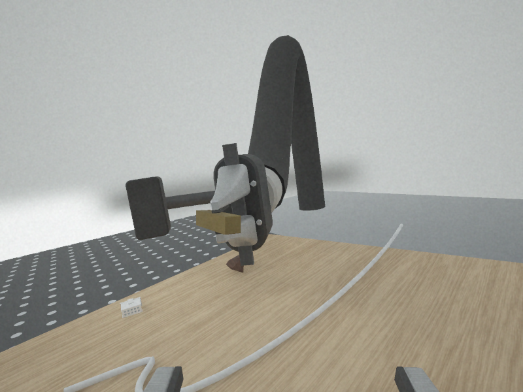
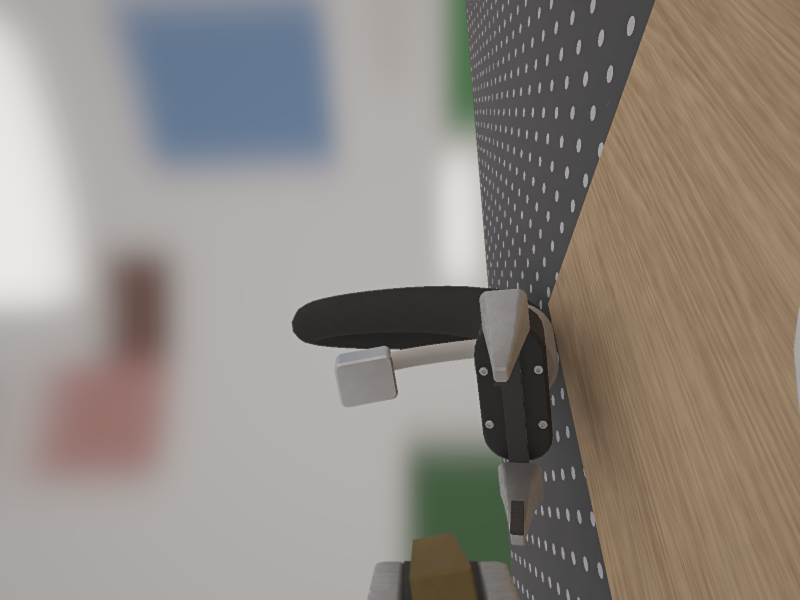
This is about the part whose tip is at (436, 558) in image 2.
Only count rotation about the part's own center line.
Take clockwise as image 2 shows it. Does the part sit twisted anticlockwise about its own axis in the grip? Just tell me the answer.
yes

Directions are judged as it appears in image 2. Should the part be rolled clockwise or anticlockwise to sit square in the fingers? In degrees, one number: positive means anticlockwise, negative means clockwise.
-10

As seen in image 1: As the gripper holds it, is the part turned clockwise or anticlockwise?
clockwise

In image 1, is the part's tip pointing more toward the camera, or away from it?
toward

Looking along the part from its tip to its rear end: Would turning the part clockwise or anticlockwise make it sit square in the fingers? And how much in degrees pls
10° anticlockwise
